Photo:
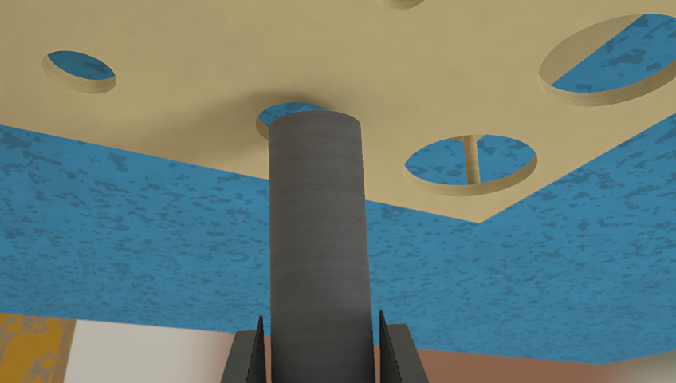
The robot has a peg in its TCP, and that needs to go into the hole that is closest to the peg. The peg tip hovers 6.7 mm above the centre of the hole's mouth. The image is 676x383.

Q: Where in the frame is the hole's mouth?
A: [299, 127]
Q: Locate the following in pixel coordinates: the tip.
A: [314, 129]
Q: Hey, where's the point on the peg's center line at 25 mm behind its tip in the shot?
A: [317, 221]
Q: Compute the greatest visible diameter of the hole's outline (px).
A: 87
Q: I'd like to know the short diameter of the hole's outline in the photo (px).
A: 46
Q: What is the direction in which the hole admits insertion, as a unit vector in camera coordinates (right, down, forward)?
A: [0.02, -0.90, 0.43]
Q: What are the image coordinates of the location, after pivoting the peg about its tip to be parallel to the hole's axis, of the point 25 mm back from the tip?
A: [311, 216]
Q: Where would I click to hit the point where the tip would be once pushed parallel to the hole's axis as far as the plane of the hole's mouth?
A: [315, 107]
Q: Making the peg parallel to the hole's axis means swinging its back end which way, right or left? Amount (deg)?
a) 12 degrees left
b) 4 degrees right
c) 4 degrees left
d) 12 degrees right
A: c
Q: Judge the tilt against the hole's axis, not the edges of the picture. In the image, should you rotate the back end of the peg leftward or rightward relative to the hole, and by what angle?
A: Leftward, 4°
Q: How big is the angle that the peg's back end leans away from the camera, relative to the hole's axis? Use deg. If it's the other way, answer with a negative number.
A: 10
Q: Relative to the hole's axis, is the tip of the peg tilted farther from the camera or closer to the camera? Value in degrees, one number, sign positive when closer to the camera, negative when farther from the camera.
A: 10
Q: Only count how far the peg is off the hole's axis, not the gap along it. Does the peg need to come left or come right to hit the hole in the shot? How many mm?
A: Left, 4.3 mm
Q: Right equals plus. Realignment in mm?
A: -4.3 mm
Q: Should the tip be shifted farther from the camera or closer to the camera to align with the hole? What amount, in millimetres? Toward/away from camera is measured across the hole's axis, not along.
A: 10.2 mm farther
